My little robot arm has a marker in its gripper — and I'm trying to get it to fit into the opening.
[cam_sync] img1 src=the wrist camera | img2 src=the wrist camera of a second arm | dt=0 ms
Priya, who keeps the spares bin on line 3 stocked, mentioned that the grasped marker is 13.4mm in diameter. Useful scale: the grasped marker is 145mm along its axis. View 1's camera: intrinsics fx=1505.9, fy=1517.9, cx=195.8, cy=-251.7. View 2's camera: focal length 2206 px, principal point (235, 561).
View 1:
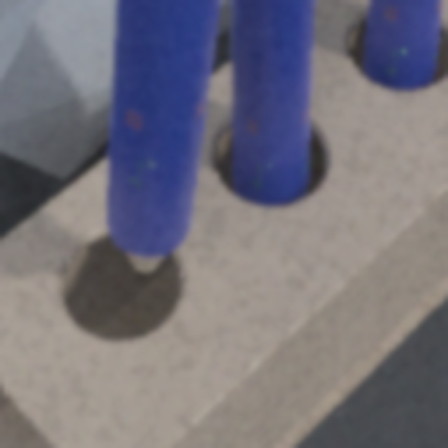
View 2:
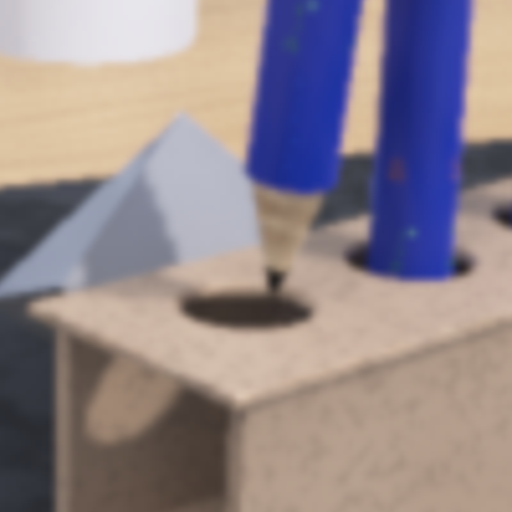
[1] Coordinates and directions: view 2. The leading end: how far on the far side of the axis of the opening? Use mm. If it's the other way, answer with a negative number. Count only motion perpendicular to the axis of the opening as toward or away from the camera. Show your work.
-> View 2: leading end at (273, 293), opening at (246, 304)
View 1: leading end at (143, 273), opening at (120, 280)
Let g be the gap along the axis, d the offset away from view 2's camera, and s the offset to the right in view 2
s ≈ 3.8 mm
In view 2 it looks 1.8 mm out along the axis: 0.94 g + 0.34 d = 1.8
In view 1 it looks 0.6 mm out along the axis: 0.52 g + 0.85 d - 0.12 s = 0.6
Solving: g = 1.9 mm, d = 0.1 mm
Answer: 0.1
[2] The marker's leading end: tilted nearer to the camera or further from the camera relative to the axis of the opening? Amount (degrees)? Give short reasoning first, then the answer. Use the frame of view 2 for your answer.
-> If it were straight, the marker would be seen about 70° from end-on
It's seen about 66° from end-on
Its rear end leans 70 - 66 = 4° nearer to the camera, so its leading end points further from the camera
Answer: Further, 4°
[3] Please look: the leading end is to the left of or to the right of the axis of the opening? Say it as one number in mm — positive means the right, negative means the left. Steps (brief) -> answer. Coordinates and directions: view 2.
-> Leading end at (273, 293), opening at (246, 304)
Gap along the axis ≈ 1.8 mm
Pushed straight in, it lands at (272, 305)
Its miss has a component of 26.1 px to the right
Scale that way ≈ 6.8 px/mm
Offset = 26.1 / 6.8 = 3.8 mm
Answer: 3.8
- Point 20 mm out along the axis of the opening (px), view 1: (113, 209)
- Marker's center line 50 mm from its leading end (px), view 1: (158, 103)
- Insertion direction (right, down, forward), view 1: [0.02, 0.77, 0.64]
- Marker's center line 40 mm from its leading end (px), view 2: (311, 28)
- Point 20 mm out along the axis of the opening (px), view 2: (251, 172)
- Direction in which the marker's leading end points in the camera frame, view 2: [-0.12, 0.85, 0.52]
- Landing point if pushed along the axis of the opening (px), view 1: (144, 279)
